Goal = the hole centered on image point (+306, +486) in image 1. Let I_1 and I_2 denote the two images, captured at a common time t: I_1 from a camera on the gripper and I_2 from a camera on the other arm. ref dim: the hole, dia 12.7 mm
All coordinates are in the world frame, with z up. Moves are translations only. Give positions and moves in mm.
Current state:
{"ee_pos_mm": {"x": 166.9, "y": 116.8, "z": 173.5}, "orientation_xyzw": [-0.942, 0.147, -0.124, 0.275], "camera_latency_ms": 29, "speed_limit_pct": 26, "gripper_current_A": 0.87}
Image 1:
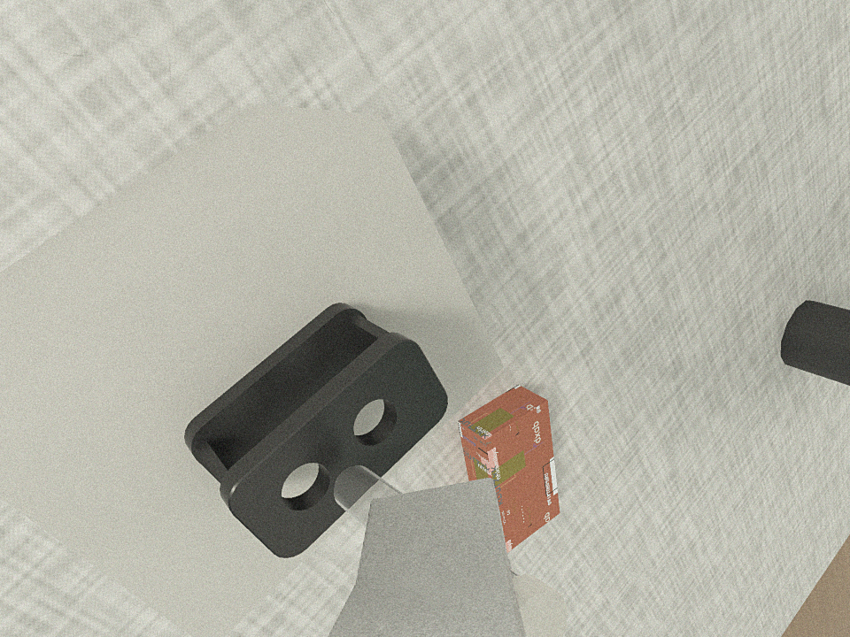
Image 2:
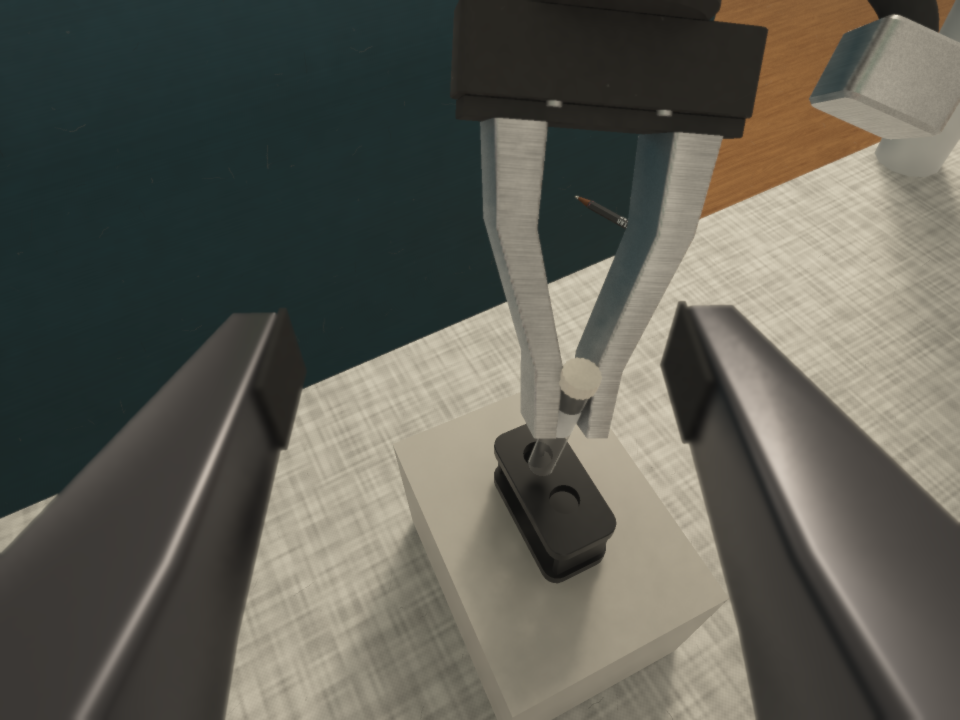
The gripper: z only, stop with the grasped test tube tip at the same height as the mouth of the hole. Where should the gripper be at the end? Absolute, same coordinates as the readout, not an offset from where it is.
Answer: {"x": 166.9, "y": 116.8, "z": 166.6}
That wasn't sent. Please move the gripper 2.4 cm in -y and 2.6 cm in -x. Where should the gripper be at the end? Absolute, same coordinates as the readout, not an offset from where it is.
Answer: {"x": 140.9, "y": 92.8, "z": 173.5}
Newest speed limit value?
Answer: 26%
